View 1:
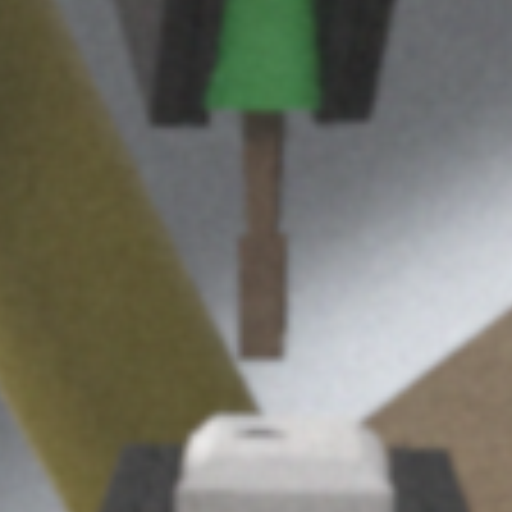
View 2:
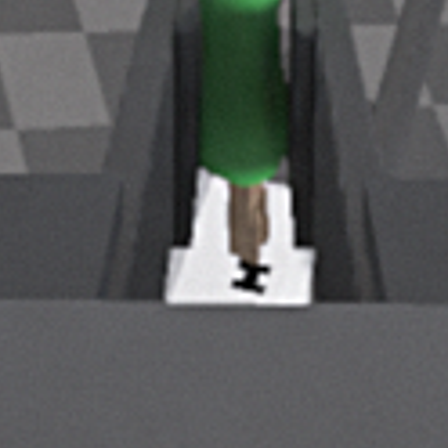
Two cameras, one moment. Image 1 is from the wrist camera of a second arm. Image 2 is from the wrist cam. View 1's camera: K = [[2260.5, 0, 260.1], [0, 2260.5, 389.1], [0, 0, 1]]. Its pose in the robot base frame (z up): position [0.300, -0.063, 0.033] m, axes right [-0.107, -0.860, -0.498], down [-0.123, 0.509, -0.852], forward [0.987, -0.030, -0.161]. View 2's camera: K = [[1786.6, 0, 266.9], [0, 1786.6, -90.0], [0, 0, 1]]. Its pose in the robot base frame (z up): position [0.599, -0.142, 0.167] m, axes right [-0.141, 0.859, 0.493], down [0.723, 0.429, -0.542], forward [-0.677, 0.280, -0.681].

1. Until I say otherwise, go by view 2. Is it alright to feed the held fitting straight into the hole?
Not yet. Turn the held fitting 6 degrees counterclockwise, as seen from its tail end. Then guide it straight in.
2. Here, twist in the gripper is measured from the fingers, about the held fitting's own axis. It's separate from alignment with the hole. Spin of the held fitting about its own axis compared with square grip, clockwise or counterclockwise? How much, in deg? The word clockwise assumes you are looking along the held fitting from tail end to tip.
Hard to tell from this view: somewhere between 46 degrees clockwise and 15 degrees clockwise. I'd look again from closer, or from another side.
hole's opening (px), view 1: [259, 432]
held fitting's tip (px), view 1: [261, 359]
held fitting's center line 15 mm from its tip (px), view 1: [263, 180]
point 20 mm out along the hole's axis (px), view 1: [262, 195]
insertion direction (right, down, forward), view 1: [-0.01, 0.99, 0.12]
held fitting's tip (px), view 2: [249, 247]
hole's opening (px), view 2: [251, 277]
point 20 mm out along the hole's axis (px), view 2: [247, 179]
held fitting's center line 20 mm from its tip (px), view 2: [245, 145]
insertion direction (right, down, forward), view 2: [0.01, 0.68, 0.73]
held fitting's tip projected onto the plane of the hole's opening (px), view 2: [250, 276]
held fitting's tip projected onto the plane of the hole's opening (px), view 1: [261, 433]
